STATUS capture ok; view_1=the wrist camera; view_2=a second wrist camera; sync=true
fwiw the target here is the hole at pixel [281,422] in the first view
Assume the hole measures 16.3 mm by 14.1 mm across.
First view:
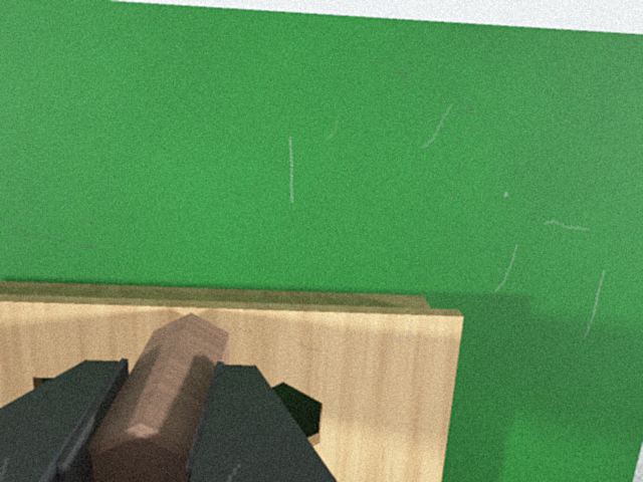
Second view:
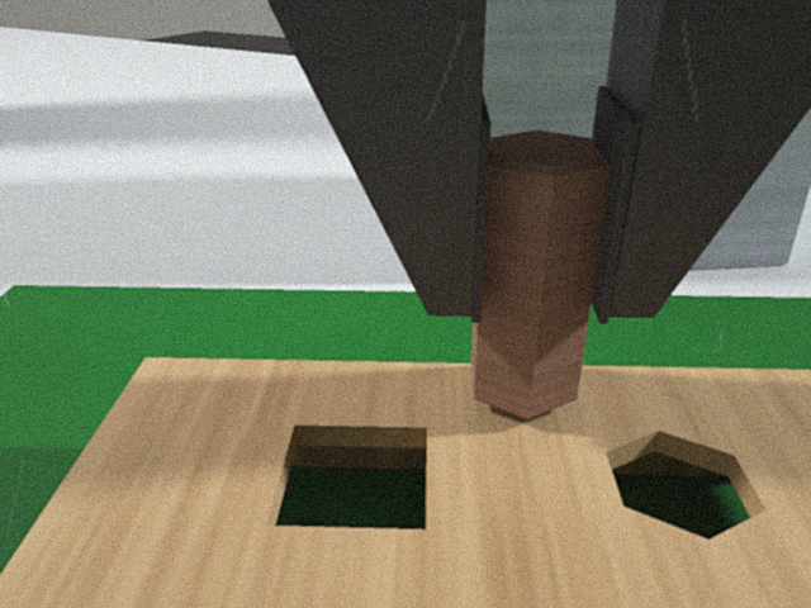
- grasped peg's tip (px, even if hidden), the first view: (192,348)
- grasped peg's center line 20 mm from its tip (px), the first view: (163,423)
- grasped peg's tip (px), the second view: (521,386)
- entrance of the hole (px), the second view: (681,479)
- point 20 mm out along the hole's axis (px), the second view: (723,314)
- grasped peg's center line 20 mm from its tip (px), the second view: (535,239)
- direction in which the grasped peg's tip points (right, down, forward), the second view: [0.01, 0.86, 0.50]
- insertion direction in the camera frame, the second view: [0.00, 0.88, 0.48]
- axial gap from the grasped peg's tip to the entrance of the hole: 1.2 mm
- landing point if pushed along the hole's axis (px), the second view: (520,394)
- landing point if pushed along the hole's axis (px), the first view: (194,345)

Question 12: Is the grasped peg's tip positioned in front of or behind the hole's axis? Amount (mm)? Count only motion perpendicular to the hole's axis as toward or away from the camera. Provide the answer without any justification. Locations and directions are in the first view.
12.0 mm in front

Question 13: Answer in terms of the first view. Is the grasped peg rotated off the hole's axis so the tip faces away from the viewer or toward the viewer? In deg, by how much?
2° toward

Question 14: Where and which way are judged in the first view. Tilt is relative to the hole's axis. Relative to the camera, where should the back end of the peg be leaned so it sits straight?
Toward the camera

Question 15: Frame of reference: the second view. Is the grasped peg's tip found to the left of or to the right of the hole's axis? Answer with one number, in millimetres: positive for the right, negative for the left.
-18.9

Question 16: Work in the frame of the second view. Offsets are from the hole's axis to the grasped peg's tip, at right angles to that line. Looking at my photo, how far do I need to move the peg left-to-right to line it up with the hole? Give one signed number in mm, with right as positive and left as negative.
+18.9 mm

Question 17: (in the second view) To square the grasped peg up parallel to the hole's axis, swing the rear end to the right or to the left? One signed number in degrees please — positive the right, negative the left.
0

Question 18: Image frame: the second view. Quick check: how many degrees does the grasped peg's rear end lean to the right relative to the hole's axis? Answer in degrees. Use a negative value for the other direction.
0
